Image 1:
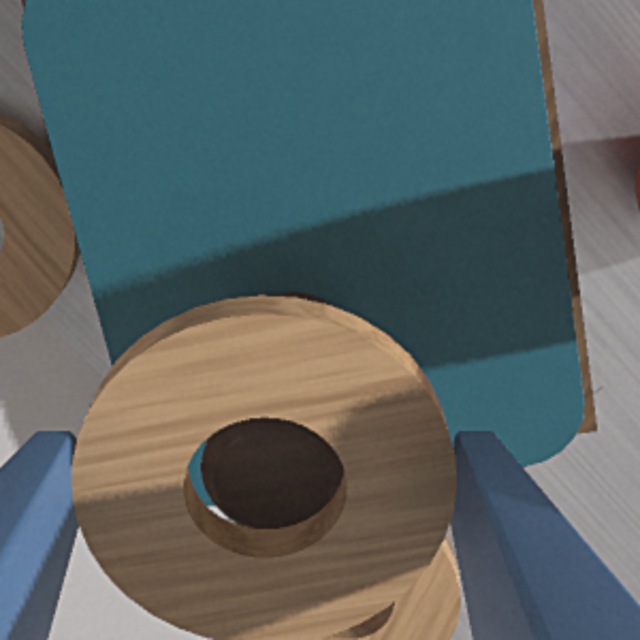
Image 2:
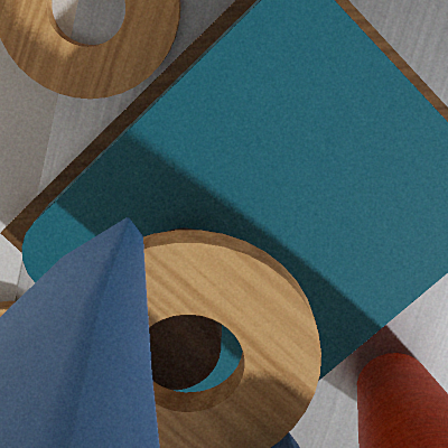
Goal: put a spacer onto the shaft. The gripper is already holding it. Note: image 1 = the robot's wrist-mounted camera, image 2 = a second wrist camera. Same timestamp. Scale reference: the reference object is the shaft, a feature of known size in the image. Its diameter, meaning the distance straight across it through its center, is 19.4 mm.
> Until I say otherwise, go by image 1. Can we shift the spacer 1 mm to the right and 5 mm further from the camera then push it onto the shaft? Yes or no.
No. Tilt the spacer's tail end 5 deg to the left, pivoting on its leading end. Then make that move, and guide it straight on.

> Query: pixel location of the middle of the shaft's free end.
(271, 481)

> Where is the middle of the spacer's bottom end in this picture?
(266, 463)

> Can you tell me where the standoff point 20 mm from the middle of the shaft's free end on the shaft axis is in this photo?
(252, 597)

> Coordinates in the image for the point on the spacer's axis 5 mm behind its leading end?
(265, 488)

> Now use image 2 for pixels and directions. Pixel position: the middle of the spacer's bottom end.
(188, 346)

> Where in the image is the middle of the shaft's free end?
(169, 351)

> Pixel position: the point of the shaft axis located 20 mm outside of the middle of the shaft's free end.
(156, 424)

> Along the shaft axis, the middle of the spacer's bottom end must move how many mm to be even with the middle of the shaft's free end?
3 mm

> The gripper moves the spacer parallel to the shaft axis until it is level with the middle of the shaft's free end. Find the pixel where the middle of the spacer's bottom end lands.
(189, 337)

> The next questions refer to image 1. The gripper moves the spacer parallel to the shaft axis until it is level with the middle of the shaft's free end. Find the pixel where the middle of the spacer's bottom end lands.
(269, 449)

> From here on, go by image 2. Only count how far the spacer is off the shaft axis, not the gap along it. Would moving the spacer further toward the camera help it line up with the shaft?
No

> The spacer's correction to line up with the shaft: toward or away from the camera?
Away
